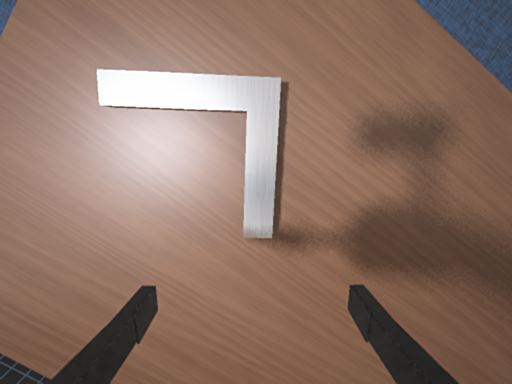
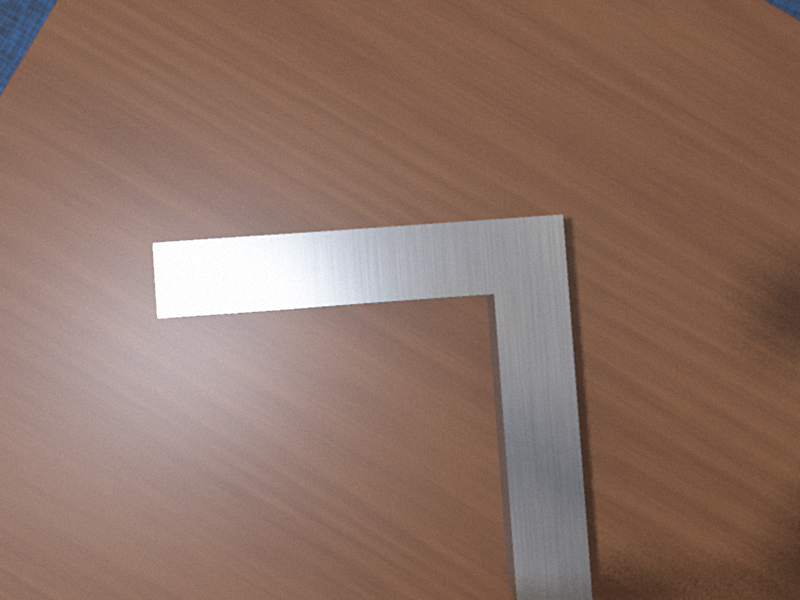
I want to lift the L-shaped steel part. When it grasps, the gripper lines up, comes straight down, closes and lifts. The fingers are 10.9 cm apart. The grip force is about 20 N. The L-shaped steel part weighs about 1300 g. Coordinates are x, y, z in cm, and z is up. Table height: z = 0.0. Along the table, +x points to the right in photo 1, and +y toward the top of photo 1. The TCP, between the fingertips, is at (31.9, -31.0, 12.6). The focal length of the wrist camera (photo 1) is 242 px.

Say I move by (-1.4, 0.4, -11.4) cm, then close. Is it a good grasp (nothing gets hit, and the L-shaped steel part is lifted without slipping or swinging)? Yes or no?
No
